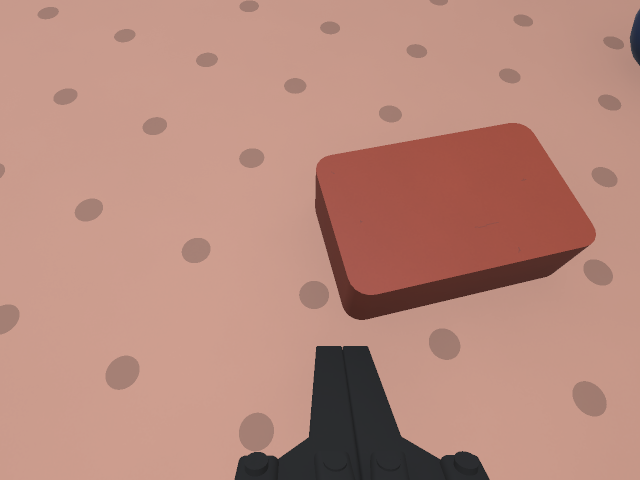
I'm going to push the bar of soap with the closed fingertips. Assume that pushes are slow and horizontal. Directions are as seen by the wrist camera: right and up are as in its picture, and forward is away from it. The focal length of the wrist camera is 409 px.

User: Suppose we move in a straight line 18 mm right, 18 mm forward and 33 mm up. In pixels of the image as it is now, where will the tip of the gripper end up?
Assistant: (389, 253)

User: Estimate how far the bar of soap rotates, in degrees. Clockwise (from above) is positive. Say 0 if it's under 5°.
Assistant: 18

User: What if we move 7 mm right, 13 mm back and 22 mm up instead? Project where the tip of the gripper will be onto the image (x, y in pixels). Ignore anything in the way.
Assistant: (367, 296)

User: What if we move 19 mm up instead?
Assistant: (341, 301)
